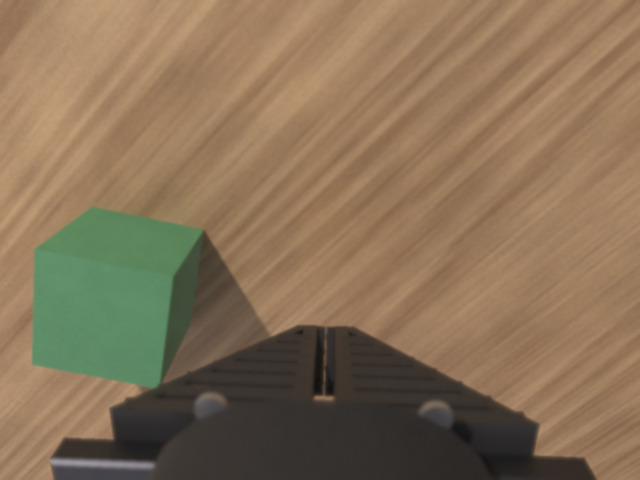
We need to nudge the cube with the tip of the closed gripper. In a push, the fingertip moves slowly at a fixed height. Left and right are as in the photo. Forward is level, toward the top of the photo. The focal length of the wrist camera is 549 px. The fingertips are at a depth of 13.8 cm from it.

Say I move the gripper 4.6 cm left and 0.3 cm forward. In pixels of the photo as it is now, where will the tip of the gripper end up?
[143, 319]

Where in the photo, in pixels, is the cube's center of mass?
[123, 292]

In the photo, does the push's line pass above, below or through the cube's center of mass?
Below it

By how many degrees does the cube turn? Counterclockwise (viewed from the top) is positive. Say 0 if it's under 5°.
-19

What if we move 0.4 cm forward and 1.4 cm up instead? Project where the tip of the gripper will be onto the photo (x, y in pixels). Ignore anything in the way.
[324, 351]
